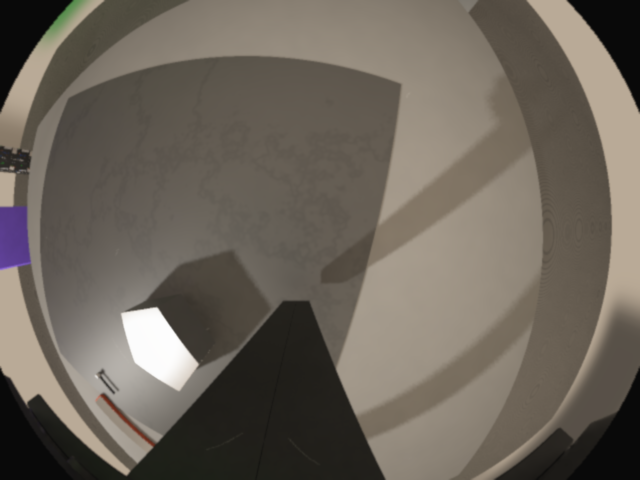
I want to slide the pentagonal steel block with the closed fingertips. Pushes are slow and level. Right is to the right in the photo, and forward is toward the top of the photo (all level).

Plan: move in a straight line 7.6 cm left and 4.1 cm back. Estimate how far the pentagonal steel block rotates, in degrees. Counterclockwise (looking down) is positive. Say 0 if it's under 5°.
-17
